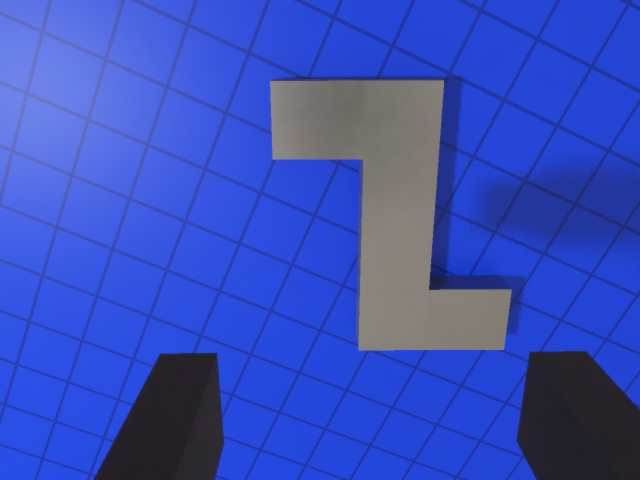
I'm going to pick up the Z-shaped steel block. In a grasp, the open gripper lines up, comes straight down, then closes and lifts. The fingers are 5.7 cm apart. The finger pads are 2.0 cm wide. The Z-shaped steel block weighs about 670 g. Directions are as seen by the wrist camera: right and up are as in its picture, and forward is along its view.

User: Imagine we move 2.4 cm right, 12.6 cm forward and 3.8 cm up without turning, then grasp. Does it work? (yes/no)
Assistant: yes

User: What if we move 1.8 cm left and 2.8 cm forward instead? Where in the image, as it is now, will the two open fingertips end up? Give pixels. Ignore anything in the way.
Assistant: [169, 360] and [400, 359]

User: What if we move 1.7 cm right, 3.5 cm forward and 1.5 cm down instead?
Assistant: [313, 412] and [534, 411]

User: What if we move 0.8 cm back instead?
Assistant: [214, 407] and [536, 405]

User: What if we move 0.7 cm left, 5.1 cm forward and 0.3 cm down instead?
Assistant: [231, 351] and [428, 350]

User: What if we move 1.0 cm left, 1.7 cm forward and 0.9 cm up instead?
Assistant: [190, 330] and [444, 329]

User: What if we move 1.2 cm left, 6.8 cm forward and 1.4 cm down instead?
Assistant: [225, 376] and [402, 375]
